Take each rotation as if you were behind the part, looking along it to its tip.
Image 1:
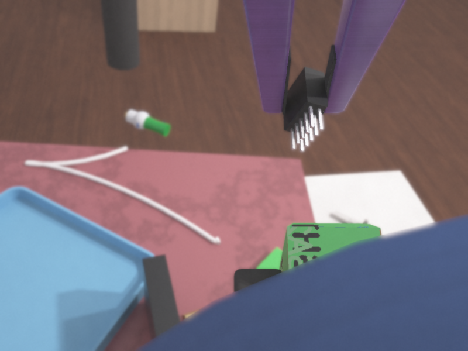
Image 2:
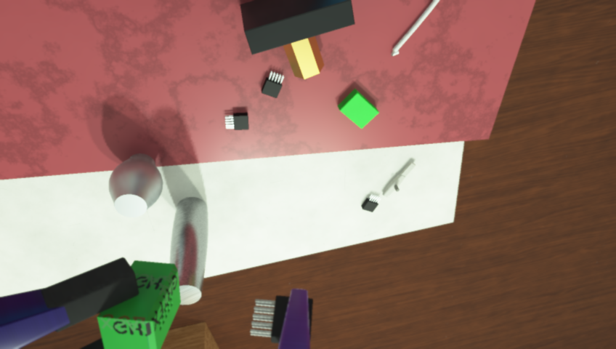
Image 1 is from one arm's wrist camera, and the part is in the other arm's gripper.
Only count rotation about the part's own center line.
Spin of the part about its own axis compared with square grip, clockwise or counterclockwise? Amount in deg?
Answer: counterclockwise, 22°

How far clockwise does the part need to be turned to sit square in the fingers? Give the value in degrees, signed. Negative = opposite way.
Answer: 22

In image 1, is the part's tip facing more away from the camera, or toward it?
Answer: toward
